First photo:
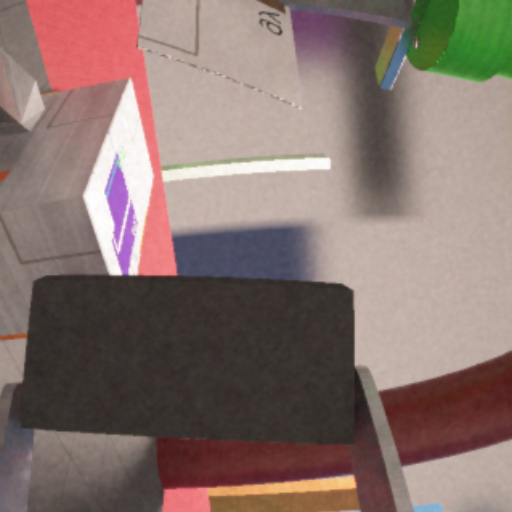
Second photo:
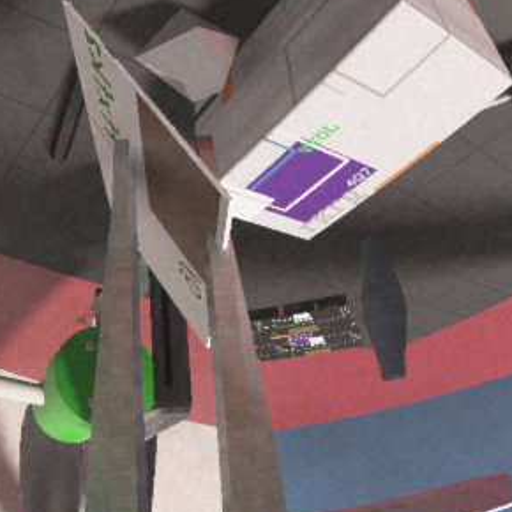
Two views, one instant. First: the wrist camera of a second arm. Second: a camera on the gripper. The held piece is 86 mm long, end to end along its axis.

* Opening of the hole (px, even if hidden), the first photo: x=201, y=281
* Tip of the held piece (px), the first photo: x=225, y=77
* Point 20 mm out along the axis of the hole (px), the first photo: x=204, y=206
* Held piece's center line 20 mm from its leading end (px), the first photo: x=224, y=32
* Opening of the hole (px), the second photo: x=165, y=317
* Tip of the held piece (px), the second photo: x=157, y=275
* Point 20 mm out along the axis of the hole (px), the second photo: x=163, y=303
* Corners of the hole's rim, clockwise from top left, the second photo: x=158, y=255, x=165, y=255, x=172, y=384, x=165, y=384
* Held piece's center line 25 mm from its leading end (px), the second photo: x=152, y=240
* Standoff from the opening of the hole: 63 mm
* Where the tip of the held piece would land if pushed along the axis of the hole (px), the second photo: x=164, y=329
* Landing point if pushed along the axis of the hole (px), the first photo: x=221, y=281
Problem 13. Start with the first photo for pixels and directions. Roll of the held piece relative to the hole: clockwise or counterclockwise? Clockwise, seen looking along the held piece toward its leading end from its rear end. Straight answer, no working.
Counterclockwise
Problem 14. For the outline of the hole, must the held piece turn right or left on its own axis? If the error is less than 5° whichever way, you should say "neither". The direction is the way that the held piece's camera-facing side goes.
Left
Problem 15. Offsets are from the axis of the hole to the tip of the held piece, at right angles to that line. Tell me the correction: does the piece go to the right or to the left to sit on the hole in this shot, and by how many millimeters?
To the left, 5 millimeters
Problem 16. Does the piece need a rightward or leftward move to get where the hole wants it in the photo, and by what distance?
Leftward, 5 mm
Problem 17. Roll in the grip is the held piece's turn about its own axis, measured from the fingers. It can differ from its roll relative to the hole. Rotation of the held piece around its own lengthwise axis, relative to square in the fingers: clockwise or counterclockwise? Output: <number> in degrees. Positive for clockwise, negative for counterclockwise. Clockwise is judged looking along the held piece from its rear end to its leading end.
-30
